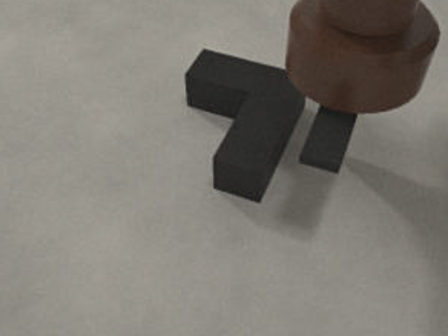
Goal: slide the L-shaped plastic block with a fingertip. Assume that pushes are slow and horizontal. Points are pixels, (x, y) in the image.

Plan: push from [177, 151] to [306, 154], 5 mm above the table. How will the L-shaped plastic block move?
It slides, and turns counterclockwise by about 55° (seen from above).
